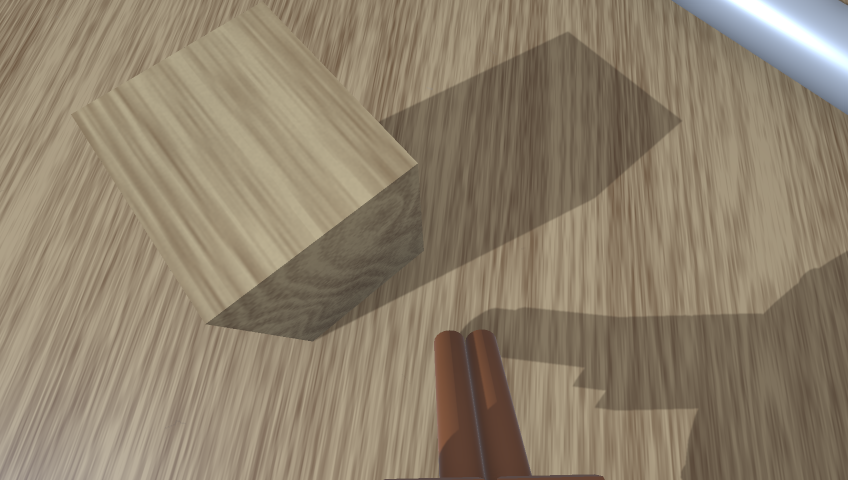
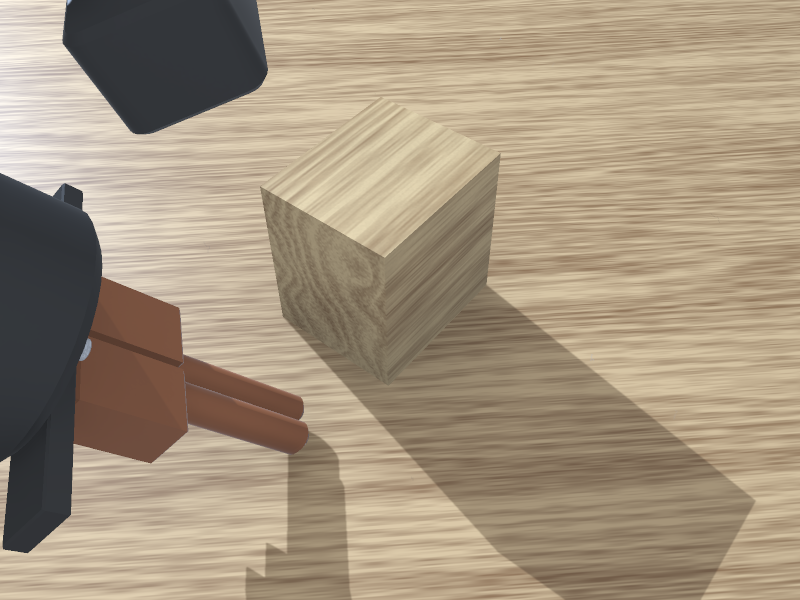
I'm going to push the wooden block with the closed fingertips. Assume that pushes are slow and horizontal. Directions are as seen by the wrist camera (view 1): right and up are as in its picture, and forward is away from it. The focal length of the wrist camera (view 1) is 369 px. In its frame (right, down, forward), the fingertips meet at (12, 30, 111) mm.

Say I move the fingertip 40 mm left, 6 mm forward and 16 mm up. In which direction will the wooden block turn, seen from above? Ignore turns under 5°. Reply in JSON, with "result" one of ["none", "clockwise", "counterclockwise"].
{"result": "clockwise"}
